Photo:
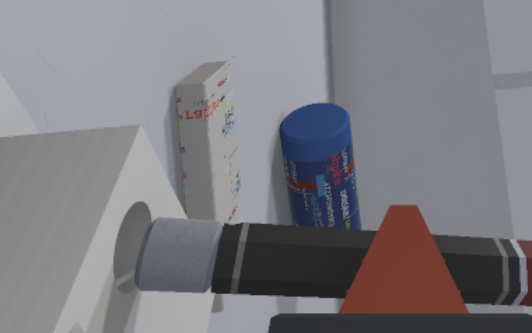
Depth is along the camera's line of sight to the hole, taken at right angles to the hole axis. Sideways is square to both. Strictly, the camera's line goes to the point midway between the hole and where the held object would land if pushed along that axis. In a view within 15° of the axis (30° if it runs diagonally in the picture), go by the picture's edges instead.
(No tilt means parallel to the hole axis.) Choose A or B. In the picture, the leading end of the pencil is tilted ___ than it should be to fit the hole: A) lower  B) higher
B
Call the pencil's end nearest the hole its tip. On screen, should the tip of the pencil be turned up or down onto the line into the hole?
down
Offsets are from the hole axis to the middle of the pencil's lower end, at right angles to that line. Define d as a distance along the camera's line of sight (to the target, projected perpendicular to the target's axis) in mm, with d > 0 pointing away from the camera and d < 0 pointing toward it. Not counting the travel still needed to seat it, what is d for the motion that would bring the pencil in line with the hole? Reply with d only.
-0.9
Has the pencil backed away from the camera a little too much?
Yes
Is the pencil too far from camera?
Yes
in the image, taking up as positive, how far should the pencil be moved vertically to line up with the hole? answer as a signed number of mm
+1.2 mm
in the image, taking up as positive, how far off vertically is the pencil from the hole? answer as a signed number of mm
-1.2 mm
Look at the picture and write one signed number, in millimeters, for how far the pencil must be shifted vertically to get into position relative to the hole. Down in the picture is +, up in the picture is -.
-1.2 mm
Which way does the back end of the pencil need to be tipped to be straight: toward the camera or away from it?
The back end needs to be tipped toward the camera.
